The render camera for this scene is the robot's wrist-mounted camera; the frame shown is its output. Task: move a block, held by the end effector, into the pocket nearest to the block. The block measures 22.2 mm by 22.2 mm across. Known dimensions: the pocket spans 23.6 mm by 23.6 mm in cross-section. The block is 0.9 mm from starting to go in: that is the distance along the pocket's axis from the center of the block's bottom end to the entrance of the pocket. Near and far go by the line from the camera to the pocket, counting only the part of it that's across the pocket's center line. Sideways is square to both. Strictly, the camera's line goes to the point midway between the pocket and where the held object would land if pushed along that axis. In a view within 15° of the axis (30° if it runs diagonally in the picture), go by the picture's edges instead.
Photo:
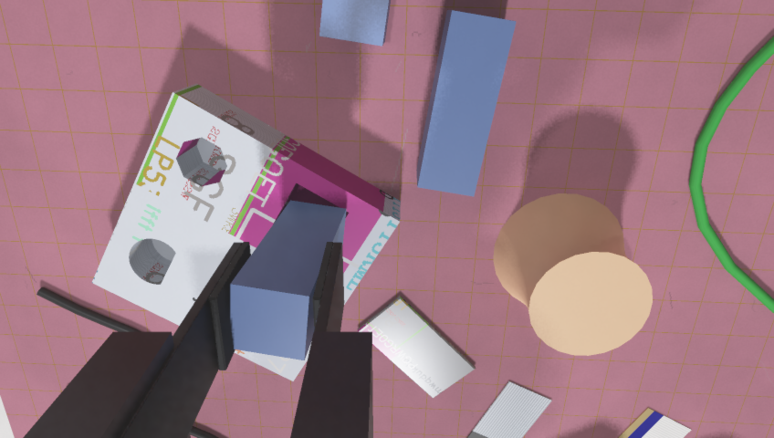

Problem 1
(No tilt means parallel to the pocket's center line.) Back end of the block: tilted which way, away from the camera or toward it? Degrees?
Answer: Away from the camera, 1.9°
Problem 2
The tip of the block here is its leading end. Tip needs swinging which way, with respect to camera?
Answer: Away from the camera.
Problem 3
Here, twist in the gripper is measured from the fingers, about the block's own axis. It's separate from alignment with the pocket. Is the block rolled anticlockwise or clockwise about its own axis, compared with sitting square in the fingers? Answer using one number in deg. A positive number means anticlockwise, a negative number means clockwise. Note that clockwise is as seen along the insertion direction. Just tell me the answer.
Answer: -7.1
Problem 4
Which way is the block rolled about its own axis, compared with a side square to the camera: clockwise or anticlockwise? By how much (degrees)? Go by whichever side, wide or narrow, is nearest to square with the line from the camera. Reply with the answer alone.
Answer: 20.3° anticlockwise
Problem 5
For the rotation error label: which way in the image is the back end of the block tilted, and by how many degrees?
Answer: Left, 2.4°
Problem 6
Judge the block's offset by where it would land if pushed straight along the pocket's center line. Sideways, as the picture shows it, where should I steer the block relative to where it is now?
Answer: Further left
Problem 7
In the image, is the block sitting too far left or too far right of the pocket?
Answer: Right
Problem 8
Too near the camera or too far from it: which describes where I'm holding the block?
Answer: Too far from it.
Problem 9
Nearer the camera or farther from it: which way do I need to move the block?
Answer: Nearer the camera.
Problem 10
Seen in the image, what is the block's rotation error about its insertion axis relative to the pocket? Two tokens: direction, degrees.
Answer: anticlockwise 23.7
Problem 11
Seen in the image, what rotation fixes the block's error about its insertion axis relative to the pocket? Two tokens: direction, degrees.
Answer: clockwise 23.7
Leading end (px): (316, 230)
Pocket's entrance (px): (308, 221)
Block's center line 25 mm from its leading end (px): (301, 259)
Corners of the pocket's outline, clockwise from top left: (296, 182), (349, 212), (321, 257), (269, 230)
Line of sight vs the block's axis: 27.6°
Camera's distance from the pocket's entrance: 20.7 cm
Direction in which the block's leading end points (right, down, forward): [0.09, -0.39, 0.92]
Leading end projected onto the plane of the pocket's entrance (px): (316, 229)
